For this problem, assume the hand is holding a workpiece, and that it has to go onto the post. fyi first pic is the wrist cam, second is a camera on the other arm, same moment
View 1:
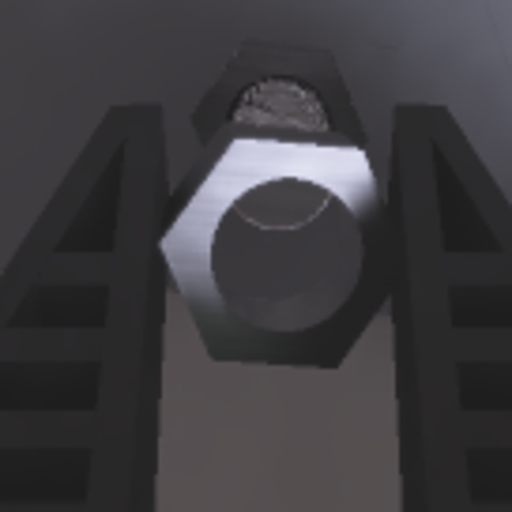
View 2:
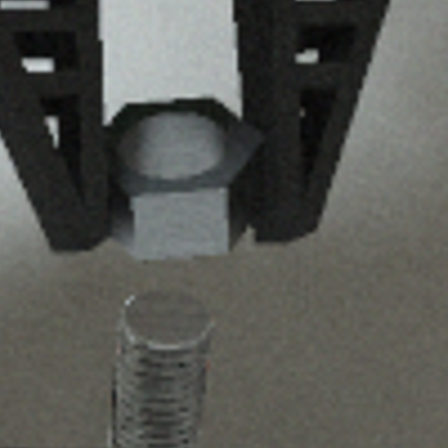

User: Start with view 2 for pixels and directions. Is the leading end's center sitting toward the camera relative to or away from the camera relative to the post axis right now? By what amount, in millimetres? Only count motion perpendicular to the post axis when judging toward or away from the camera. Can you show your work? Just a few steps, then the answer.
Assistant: Leading end at [178, 211], post at [166, 316]
Gap along the axis ≈ 9.6 mm
Pushed straight on, it lands at [169, 303]
Its miss has a component of 13.6 px away from the camera
Scale that way ≈ 7.43 px/mm
Offset = 13.6 / 7.43 = 1.8 mm
Answer: away, 1.8 mm
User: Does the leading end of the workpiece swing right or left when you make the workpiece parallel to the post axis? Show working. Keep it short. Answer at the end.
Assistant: Leading end at [178, 211]
10 mm back along its center line: [171, 113]
If it were straight, that would be at [189, 112]
The difference has a component of 17.6 px left
At about 12.46 px/mm, that's 17.6 / 12.46 = 1.4 mm
Its back end leans asin(1.4 / 10) = 8° that way, so its leading end points right
Answer: left
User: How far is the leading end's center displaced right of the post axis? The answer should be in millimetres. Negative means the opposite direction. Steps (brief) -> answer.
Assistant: Leading end at [178, 211], post at [166, 316]
Gap along the axis ≈ 9.6 mm
Pushed straight on, it lands at [169, 303]
Its miss has a component of 1.1 px right
Scale that way ≈ 11.91 px/mm
Offset = 1.1 / 11.91 = 0.1 mm
Answer: 0.1
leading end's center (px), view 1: [270, 229]
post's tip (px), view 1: [279, 174]
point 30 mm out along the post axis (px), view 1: [279, 278]
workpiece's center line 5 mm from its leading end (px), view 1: [282, 247]
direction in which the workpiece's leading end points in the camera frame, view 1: [-0.14, -0.01, 0.99]
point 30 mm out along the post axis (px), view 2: [198, 15]
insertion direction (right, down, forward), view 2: [-0.09, 0.83, 0.55]
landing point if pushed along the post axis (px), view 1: [271, 200]
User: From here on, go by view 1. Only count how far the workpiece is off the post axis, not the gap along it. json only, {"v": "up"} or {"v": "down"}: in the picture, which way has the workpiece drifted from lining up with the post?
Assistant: {"v": "down"}
